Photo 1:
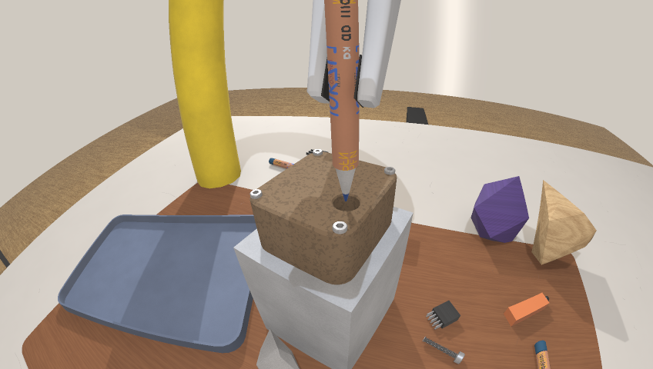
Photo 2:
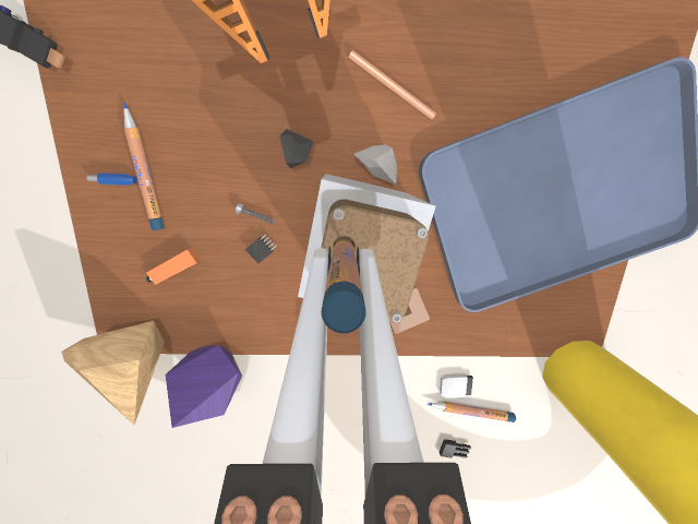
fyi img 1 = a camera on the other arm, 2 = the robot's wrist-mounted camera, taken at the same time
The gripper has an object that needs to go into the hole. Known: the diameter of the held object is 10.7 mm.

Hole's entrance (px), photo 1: (346, 201)
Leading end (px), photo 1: (345, 200)
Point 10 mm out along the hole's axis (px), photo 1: (346, 183)
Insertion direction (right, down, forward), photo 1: [0.04, 0.85, 0.53]
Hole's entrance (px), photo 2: (344, 247)
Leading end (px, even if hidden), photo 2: (343, 244)
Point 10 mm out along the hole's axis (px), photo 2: (344, 251)
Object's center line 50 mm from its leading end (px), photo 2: (343, 263)
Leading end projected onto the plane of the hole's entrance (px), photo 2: (343, 244)
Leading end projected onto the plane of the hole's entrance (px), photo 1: (345, 204)
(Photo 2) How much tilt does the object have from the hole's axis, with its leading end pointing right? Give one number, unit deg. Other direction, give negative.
1
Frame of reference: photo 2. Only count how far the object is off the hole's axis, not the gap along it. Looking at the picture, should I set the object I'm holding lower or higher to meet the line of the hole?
lower
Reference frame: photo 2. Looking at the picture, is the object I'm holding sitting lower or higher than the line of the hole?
higher
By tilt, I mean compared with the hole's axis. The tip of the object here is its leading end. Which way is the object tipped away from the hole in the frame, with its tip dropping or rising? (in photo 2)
dropping
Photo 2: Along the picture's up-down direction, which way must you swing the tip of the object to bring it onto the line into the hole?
Upward
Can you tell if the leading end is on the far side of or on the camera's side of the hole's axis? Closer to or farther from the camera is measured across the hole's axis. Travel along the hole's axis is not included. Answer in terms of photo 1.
Camera's side
